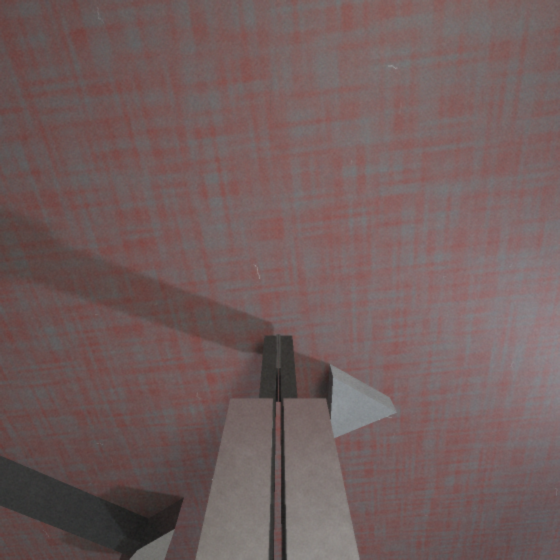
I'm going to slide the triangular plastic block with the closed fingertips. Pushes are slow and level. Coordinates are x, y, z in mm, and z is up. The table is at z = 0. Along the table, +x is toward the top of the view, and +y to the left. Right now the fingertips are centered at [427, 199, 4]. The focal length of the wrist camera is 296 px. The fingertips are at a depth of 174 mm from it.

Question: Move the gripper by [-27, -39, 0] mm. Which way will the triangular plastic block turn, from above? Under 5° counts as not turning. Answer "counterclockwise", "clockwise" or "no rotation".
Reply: clockwise
